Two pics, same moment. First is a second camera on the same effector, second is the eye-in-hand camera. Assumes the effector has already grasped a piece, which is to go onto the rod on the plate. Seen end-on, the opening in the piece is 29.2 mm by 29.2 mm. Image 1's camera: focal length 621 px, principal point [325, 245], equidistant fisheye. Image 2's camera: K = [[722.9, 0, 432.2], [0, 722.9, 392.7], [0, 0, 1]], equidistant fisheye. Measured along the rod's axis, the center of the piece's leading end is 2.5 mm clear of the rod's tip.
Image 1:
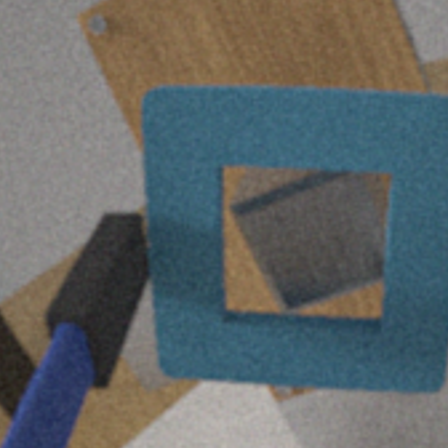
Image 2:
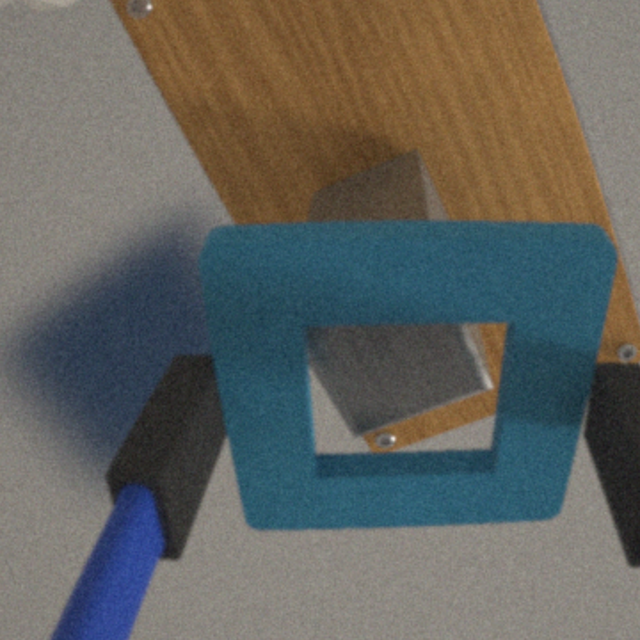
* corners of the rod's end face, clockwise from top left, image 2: [300, 335], [429, 282], [479, 390], [360, 434]
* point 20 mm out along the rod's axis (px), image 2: [395, 447]
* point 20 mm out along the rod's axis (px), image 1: [311, 298]
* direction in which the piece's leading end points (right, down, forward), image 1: [0.05, -0.35, 0.94]

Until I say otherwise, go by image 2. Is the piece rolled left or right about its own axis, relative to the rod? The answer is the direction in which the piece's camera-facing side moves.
right
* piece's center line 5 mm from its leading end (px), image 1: [302, 251]
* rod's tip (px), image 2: [392, 363]
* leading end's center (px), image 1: [304, 241]
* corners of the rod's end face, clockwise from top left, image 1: [240, 216], [348, 174], [389, 274], [287, 310]
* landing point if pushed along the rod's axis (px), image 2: [405, 373]
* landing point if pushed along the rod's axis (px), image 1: [305, 235]

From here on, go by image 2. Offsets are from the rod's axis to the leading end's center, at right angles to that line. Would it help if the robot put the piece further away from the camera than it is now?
No

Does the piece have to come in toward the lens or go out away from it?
in
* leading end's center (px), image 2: [405, 382]
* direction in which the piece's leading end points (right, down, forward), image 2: [-0.09, -0.63, 0.77]

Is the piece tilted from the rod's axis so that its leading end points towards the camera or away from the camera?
towards
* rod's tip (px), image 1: [316, 246]
